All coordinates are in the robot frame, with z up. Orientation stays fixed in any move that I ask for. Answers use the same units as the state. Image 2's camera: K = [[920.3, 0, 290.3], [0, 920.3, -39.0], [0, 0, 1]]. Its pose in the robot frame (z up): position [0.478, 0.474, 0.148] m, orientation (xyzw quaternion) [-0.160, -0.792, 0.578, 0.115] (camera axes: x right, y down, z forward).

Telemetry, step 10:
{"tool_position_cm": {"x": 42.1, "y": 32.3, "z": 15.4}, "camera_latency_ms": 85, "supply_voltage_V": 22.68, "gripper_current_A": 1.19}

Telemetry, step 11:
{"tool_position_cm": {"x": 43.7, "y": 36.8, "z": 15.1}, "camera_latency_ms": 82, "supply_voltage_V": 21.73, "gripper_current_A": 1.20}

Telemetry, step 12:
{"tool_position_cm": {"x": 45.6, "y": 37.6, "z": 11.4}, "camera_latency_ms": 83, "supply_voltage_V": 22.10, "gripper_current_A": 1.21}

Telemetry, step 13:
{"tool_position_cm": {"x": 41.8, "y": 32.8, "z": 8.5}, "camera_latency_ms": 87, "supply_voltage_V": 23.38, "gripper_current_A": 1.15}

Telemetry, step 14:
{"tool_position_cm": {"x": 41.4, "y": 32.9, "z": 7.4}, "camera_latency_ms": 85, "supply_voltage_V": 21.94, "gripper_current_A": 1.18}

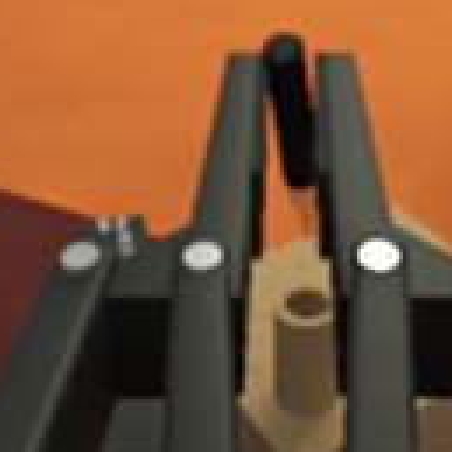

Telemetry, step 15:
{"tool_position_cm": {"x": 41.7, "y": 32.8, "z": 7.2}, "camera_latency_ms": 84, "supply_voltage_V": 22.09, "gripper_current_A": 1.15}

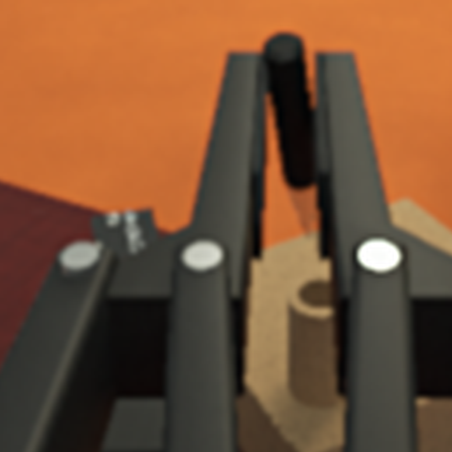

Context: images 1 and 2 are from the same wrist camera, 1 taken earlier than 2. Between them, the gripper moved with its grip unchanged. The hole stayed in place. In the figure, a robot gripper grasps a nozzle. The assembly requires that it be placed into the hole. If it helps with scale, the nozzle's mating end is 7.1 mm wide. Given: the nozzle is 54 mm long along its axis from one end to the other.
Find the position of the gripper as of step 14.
{"x": 41.4, "y": 32.9, "z": 7.4}
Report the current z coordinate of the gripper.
7.2
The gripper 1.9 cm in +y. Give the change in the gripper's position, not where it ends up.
{"x": 0.0, "y": 1.9, "z": 0.0}
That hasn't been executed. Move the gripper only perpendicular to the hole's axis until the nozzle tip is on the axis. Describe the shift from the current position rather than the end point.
{"x": -0.4, "y": -0.2, "z": 0.0}
